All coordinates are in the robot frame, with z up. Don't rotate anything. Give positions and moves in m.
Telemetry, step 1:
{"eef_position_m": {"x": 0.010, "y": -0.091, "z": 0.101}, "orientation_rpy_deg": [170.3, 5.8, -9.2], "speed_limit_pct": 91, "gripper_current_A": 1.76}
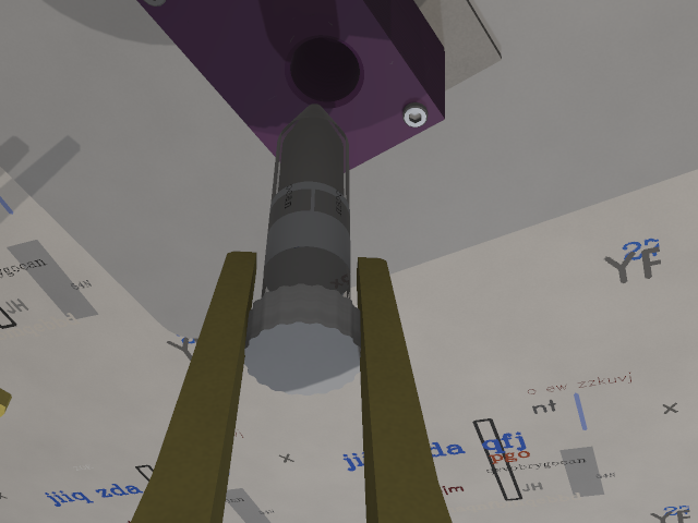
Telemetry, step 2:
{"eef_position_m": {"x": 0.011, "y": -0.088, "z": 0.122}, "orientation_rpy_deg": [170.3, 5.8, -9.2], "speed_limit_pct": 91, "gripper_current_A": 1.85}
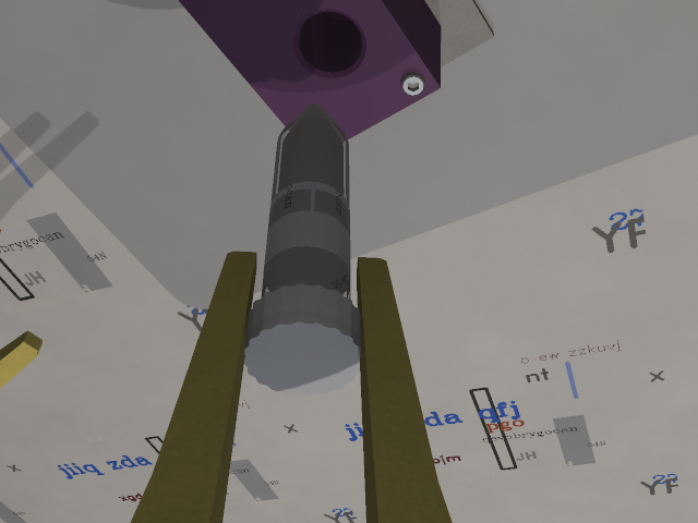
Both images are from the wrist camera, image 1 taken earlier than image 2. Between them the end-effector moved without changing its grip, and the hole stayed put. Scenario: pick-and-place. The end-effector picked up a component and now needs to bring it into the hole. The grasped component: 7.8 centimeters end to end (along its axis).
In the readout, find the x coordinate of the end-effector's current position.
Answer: 0.011
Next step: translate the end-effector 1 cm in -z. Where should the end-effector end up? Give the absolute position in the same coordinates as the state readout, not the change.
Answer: {"x": 0.011, "y": -0.088, "z": 0.112}
